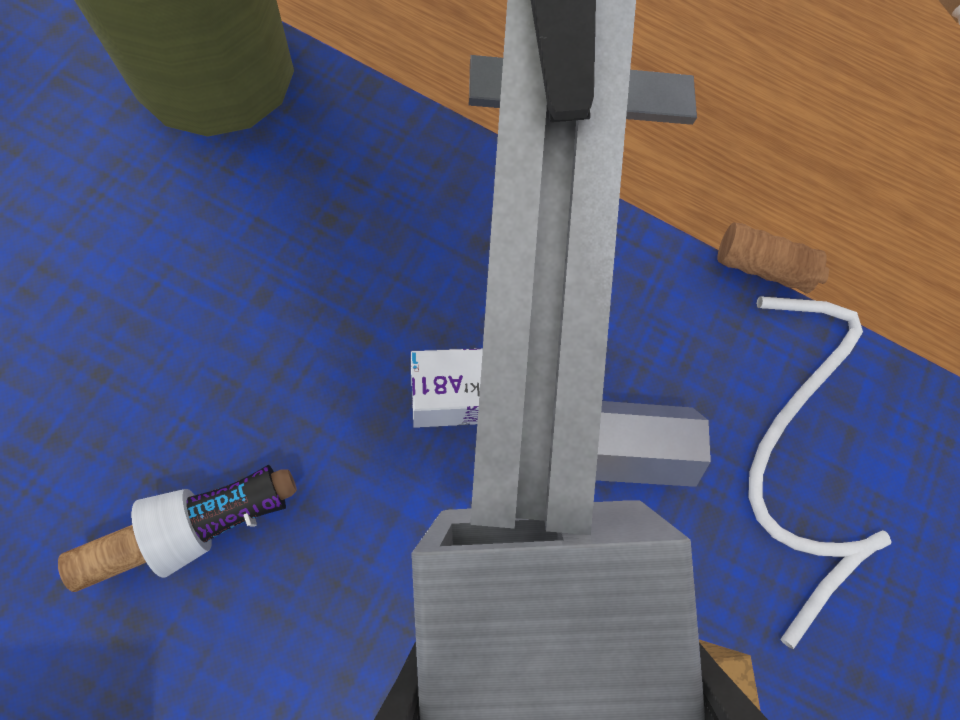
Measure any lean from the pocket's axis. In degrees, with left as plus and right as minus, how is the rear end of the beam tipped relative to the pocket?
-7.8°
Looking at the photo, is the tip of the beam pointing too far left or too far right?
It's pointing too far left.
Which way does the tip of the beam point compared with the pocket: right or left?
Left
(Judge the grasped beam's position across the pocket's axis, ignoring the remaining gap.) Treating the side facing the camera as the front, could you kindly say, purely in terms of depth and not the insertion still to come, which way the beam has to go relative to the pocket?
Toward the front
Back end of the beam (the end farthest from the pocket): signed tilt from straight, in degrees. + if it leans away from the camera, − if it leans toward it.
-8.0°
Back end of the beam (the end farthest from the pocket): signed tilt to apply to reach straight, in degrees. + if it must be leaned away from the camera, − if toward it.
8.0°
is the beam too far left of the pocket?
no
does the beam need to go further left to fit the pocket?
yes
